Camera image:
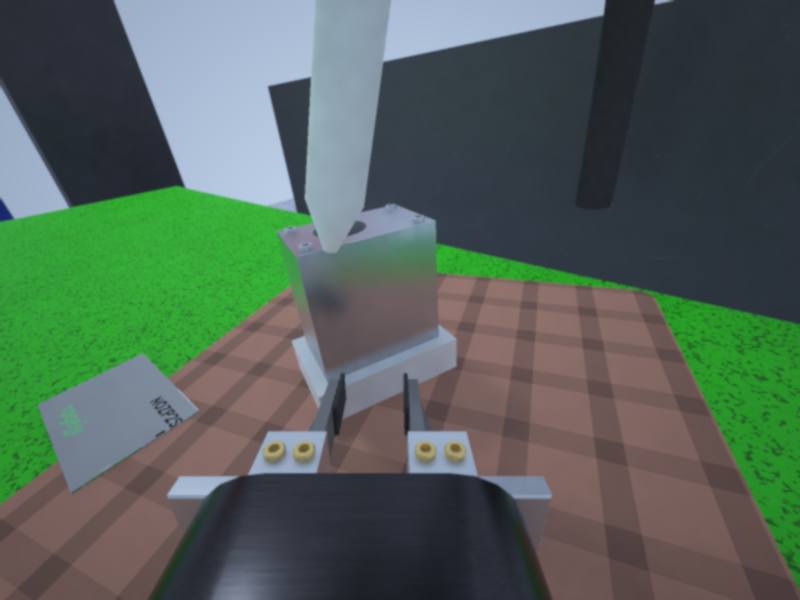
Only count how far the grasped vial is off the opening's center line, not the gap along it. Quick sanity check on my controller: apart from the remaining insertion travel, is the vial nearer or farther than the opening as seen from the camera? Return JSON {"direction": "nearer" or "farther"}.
{"direction": "nearer"}
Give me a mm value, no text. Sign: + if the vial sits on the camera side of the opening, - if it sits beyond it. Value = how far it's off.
28.0
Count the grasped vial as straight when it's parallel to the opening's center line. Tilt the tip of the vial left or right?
Right
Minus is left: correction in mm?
5.4 mm
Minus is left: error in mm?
-5.4 mm
